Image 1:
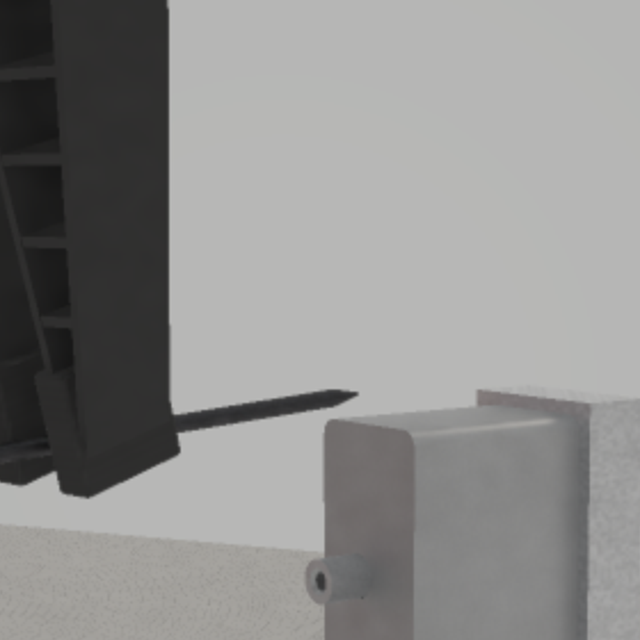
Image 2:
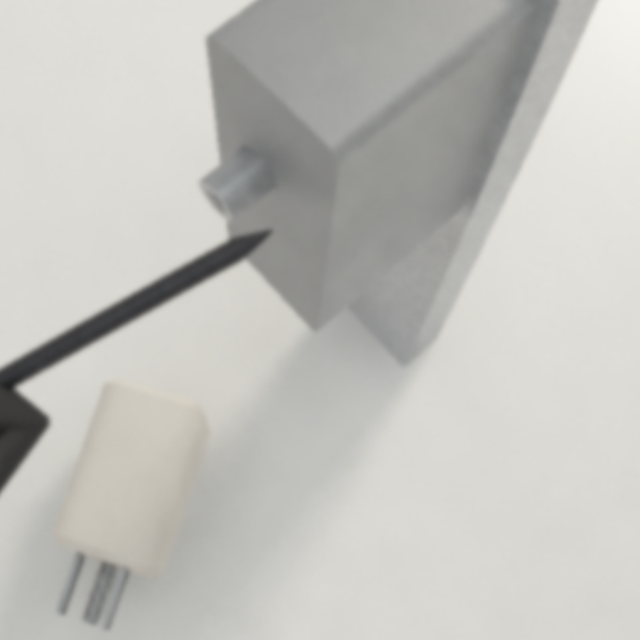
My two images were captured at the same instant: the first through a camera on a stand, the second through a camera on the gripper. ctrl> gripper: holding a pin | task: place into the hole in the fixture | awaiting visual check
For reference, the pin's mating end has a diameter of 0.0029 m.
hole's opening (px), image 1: (318, 581)
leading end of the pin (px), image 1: (358, 393)
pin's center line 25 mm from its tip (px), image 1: (213, 417)
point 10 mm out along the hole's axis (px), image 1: (270, 589)
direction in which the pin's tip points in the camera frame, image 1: [0.92, -0.15, 0.36]
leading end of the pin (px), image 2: (272, 230)
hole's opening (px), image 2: (215, 201)
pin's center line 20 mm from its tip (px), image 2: (118, 315)
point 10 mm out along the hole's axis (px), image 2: (164, 242)
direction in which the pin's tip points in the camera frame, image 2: [0.87, -0.48, -0.12]
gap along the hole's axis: 6.2 mm
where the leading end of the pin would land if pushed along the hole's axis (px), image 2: (312, 197)
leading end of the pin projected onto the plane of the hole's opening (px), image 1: (389, 391)
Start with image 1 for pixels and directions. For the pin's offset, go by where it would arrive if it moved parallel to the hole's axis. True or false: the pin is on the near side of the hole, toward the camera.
True
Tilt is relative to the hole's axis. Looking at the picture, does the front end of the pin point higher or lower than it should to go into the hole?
higher
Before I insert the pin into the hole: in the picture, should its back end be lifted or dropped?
Lifted
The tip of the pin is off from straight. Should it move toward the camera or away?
away
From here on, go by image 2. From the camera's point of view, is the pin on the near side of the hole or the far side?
The near side.
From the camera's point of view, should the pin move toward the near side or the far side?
Toward the far side.
